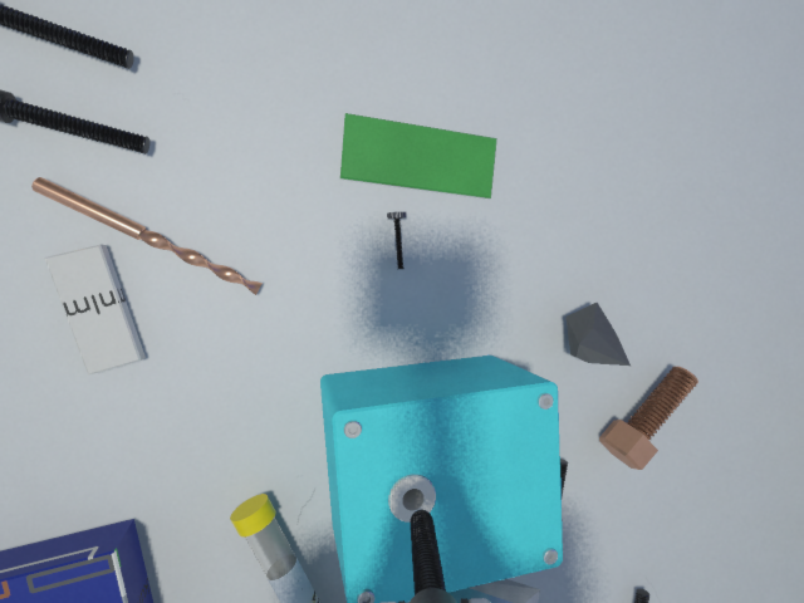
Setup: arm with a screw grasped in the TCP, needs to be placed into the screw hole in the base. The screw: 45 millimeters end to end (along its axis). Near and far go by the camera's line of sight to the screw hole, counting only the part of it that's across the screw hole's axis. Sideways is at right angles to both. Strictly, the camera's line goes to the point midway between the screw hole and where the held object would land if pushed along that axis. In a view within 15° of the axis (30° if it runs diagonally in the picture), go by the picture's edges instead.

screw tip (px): (421, 520)
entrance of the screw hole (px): (413, 499)
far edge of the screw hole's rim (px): (418, 508)
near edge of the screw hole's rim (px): (408, 490)
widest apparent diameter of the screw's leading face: 23 px
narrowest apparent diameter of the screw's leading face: 23 px
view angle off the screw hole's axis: 30.5 deg
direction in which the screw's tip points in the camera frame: [-0.01, 0.02, 1.00]
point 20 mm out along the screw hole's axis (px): (433, 535)
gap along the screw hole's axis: 22.5 mm
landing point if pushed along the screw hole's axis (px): (400, 482)
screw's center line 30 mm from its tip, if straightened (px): (464, 600)
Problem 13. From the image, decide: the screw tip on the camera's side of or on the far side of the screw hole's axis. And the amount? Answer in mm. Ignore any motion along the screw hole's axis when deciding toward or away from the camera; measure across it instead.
camera's side, 7.1 mm
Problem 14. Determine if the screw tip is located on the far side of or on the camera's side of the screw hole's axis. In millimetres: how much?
camera's side, 7.1 mm
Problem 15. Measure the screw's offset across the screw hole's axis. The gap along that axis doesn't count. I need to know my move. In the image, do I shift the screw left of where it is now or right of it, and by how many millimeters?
Right of it, 0.8 mm
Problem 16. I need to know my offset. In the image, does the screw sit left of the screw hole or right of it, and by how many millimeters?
Left of it, 0.8 mm
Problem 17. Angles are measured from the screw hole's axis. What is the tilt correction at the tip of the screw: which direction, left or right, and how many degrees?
Left, 8.5°
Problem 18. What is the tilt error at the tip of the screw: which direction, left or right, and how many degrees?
Right, 8.5°
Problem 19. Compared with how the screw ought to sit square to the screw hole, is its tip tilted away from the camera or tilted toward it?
Away from the camera
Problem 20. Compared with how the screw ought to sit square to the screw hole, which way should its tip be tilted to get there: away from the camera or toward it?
Toward it
